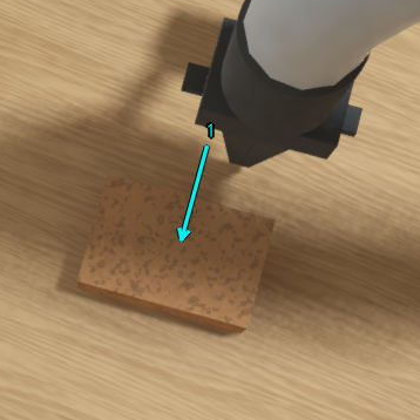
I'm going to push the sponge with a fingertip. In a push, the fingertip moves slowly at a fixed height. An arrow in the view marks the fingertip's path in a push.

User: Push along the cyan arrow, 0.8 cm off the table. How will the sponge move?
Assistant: It slides along with almost no turn.
